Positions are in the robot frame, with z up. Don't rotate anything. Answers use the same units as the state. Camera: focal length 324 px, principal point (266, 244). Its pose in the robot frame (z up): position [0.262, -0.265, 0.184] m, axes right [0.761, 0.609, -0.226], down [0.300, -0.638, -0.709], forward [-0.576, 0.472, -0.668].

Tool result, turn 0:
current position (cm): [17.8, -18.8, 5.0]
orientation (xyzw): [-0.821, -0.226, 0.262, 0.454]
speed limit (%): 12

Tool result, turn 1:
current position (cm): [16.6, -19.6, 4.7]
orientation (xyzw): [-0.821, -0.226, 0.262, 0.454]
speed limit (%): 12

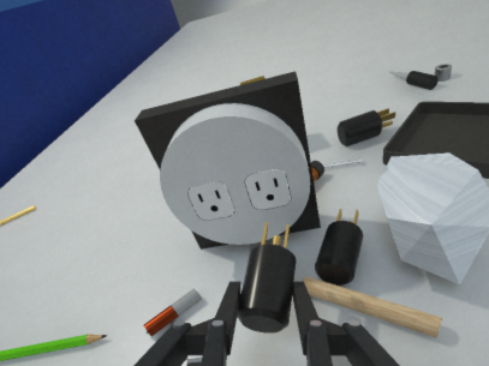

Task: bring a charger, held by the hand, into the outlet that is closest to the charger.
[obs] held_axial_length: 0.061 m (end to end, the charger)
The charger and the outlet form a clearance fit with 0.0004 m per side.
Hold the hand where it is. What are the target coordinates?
[16.6, -19.6, 4.7]
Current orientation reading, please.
[-0.821, -0.226, 0.262, 0.454]
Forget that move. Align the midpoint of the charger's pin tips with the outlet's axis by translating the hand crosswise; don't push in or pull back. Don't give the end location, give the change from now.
[-0.3, -0.2, 0.5]
